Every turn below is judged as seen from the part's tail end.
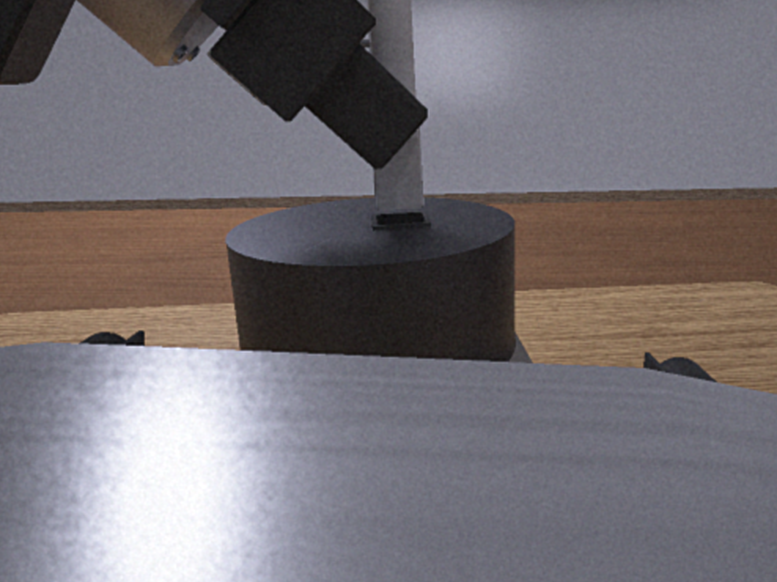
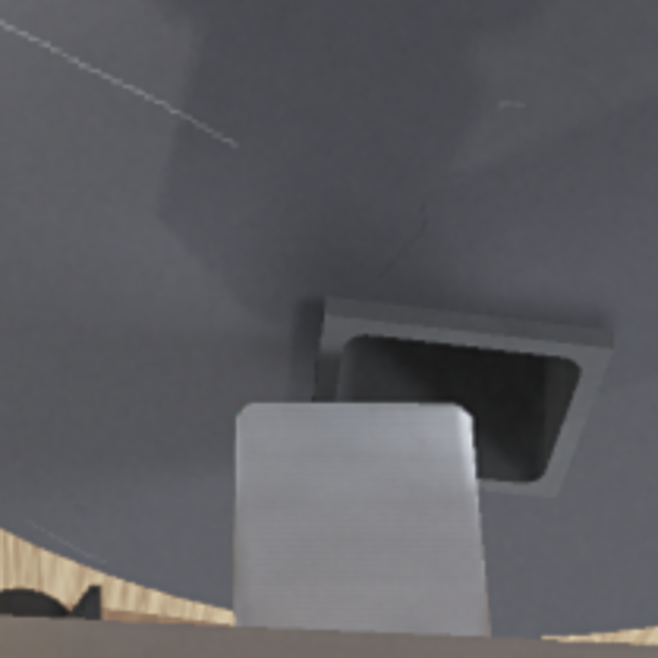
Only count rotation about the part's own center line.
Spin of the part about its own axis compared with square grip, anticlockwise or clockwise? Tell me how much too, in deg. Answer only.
Clockwise, 6°
